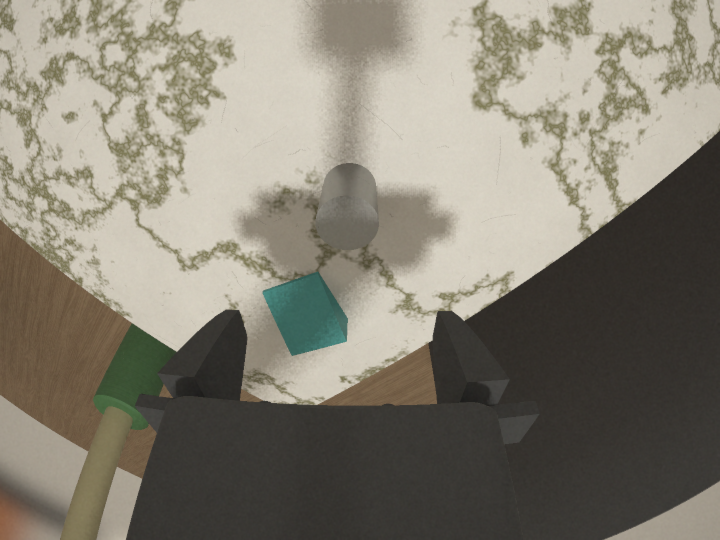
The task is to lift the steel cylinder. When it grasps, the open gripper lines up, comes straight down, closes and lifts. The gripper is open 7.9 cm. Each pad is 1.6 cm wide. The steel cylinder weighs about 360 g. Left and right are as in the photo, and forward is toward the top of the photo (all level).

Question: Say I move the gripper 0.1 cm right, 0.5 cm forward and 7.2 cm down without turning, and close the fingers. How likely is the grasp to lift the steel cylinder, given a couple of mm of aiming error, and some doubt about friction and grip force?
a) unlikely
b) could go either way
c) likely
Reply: b
